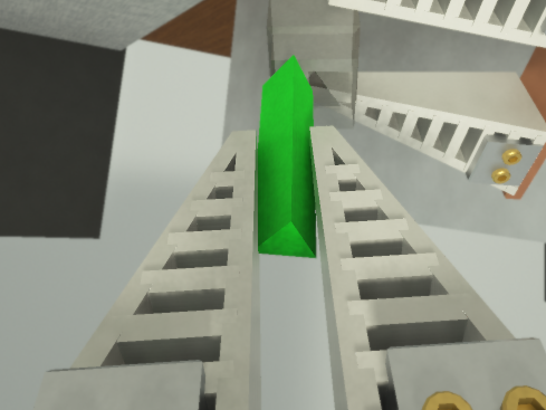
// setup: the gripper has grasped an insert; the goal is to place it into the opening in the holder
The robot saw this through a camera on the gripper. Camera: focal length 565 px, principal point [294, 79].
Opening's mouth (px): [314, 96]
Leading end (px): [289, 77]
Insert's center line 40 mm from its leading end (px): [286, 231]
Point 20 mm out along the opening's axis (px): [316, 157]
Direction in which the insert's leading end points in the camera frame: [0.01, -0.65, 0.76]
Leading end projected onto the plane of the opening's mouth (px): [289, 66]
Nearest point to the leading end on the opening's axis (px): [314, 106]
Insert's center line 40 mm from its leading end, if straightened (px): [285, 224]

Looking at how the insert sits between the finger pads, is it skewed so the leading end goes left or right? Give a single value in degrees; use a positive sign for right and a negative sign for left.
4

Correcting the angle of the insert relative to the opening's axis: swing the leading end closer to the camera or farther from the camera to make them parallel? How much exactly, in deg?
Farther, 3°

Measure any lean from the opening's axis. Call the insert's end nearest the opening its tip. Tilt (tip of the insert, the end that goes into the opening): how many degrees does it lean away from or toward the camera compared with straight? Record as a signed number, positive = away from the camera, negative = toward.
-3°

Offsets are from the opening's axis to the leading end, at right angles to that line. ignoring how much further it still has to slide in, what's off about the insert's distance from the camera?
it's too close

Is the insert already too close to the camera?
Yes

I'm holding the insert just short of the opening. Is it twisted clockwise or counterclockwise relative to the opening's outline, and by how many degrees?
Clockwise, 9 degrees.

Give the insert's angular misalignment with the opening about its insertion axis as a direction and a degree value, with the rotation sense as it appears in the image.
clockwise 9 deg
